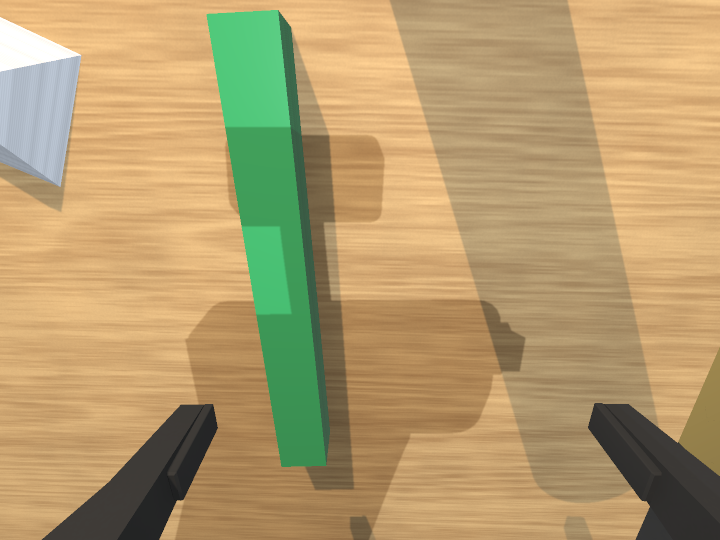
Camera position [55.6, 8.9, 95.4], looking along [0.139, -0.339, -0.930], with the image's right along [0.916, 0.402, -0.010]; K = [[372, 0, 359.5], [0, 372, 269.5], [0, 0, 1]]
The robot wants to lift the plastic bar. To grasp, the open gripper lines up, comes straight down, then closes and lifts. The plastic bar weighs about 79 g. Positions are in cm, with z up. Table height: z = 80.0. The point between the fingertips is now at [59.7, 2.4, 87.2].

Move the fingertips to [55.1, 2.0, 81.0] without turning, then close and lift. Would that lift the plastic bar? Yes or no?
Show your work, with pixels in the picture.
Open fingertips: [164, 280] and [410, 278]
Their height above the table: 1.0 cm
Way in: clear.
The fingers overlap it by 1.2 cm from their tips.
Width at the pads: 2.1 cm
Once gripped, the pads press on it head-on.
Weight: about 79 g
Center of mass: [285, 281], 0.0 cm horizontally from the middle of where it's gripped
The pads can hold that.
Answer: Yes
